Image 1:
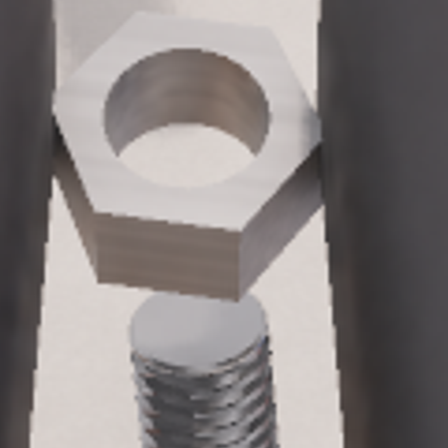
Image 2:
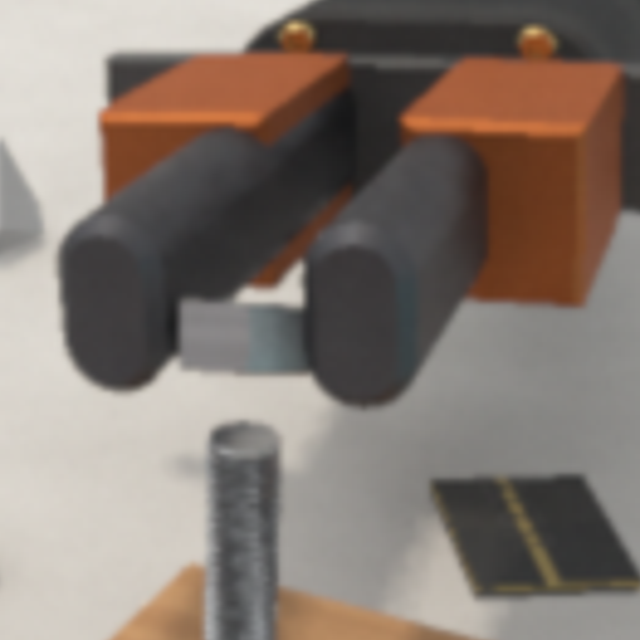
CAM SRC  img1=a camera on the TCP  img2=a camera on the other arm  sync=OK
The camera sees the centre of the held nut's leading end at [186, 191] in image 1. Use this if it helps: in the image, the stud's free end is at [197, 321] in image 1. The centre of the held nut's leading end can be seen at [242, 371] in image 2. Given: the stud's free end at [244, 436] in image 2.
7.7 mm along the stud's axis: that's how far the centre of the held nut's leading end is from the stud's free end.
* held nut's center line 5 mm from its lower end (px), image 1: [186, 136]
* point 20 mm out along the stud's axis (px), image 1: [166, 7]
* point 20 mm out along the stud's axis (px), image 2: [248, 252]
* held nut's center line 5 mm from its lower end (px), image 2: [244, 321]
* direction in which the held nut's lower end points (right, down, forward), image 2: [-0.05, 0.98, 0.18]
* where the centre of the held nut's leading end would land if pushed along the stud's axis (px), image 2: [240, 440]
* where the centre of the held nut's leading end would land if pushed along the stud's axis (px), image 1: [197, 307]
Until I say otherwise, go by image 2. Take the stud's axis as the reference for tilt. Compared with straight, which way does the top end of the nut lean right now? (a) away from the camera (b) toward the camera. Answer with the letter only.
a
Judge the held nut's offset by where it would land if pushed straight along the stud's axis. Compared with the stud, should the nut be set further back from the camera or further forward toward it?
Further back
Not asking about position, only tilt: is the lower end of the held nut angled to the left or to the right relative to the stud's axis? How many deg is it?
1° left
